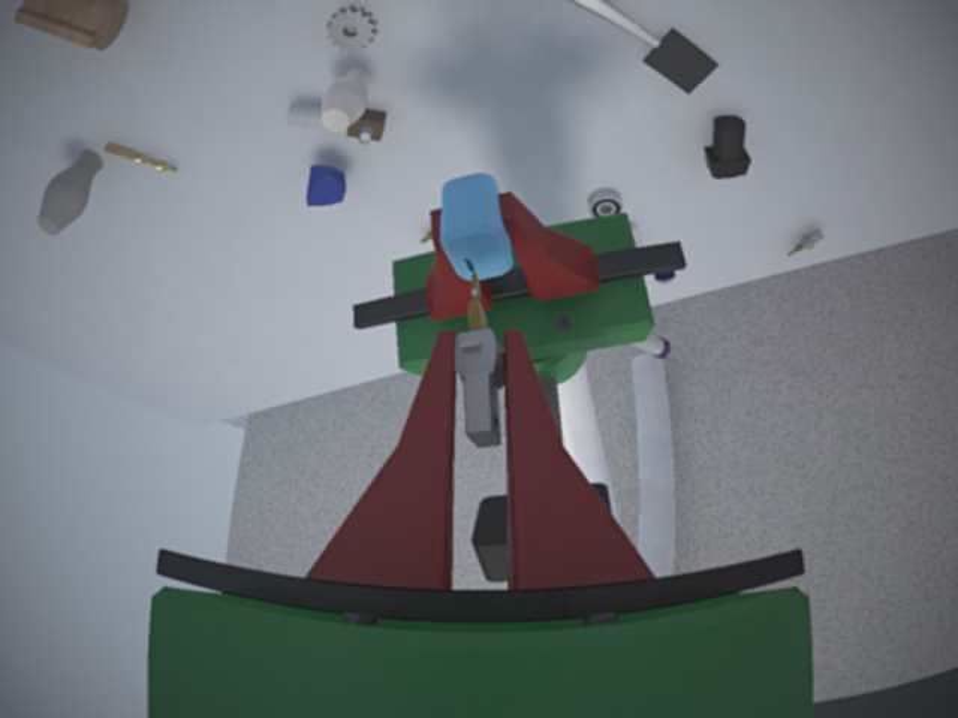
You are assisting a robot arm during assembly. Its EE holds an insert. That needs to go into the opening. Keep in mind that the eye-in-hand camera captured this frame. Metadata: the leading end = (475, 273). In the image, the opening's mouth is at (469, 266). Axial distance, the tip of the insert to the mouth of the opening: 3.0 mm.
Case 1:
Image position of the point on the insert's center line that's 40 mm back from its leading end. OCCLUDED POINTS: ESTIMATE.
(483, 422)
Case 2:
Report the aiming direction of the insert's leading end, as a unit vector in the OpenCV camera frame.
[-0.04, -0.87, 0.48]
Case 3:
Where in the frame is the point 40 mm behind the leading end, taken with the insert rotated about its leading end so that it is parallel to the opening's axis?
(484, 425)
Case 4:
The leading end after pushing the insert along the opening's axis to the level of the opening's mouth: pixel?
(475, 264)
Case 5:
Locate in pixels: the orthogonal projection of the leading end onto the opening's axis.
(470, 275)
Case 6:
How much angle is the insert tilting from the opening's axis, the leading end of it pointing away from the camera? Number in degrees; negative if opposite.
3
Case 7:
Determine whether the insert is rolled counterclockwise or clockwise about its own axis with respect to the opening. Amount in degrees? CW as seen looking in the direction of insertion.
Can't tell exactly from this view: probably between 23 degrees clockwise and 6 degrees counterclockwise. A closer look or another angle would help.
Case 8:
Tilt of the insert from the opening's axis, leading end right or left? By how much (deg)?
0 degrees
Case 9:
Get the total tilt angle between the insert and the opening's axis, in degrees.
3 degrees
